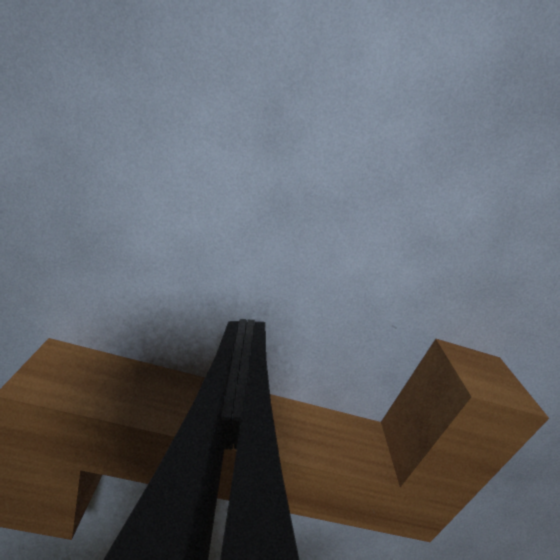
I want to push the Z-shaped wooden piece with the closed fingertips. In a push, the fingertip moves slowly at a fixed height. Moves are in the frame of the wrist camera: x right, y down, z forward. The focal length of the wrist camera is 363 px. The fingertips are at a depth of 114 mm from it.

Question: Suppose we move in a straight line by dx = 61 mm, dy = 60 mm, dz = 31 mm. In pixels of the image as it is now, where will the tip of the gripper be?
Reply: (407, 471)

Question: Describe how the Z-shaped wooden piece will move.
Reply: It slides, and turns clockwise by about 10° (seen from above).
